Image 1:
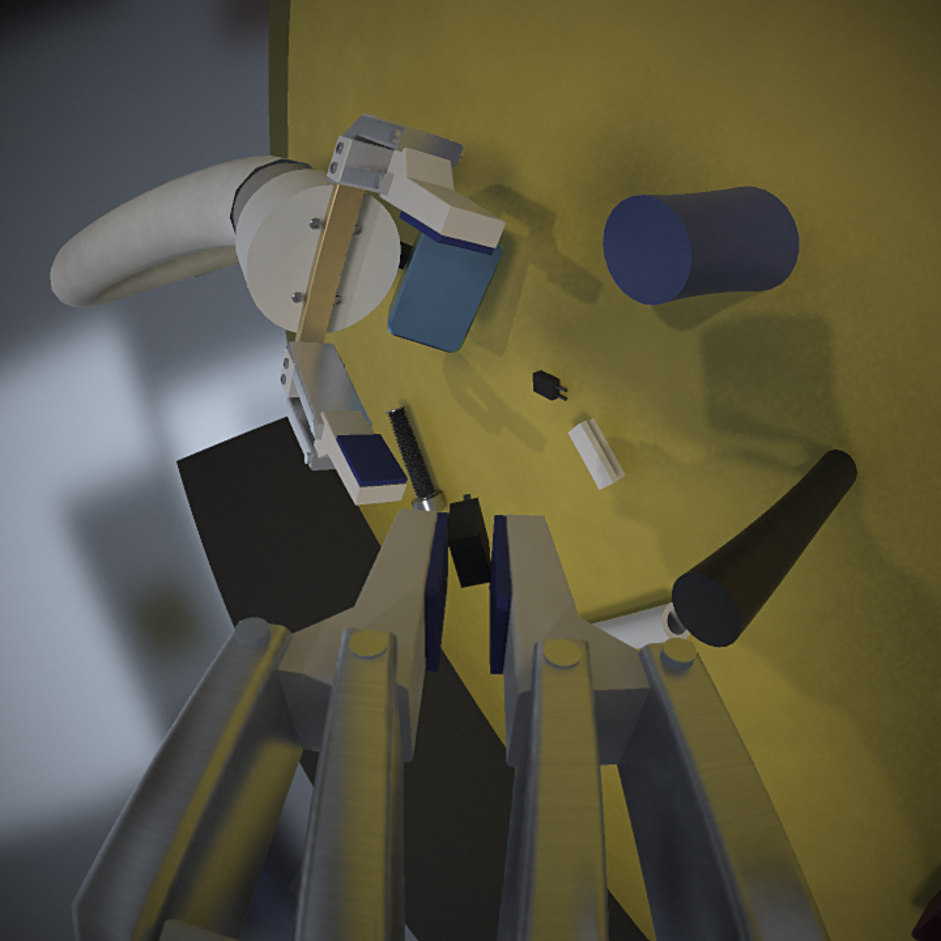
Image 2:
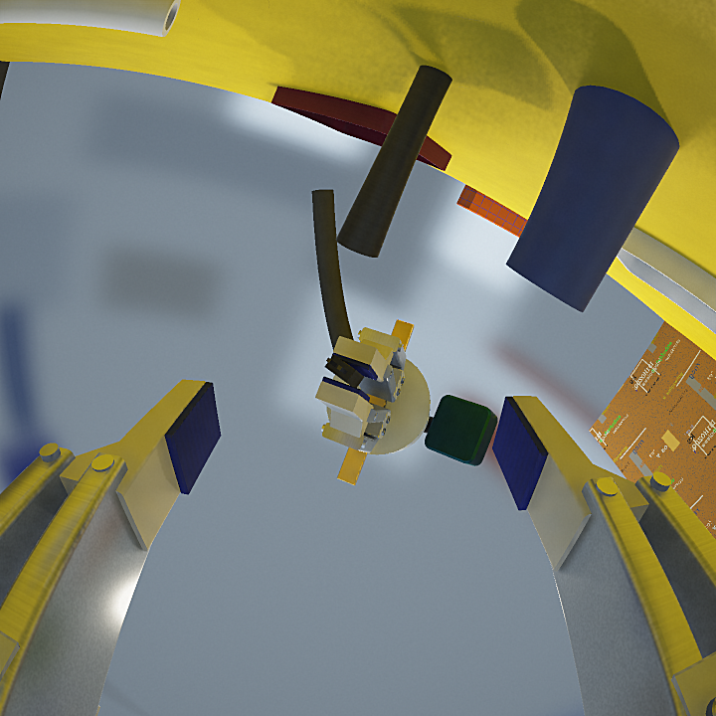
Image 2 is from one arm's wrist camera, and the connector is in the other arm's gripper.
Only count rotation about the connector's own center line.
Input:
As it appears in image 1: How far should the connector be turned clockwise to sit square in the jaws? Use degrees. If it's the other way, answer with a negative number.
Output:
16

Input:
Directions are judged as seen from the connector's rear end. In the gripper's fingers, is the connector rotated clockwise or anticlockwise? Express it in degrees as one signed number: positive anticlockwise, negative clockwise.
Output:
16

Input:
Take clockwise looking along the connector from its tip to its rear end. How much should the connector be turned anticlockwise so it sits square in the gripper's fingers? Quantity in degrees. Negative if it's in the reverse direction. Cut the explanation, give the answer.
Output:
16

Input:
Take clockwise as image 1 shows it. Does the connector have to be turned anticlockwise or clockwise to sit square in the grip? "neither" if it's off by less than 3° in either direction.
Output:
Clockwise

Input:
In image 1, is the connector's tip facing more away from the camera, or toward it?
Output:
Away
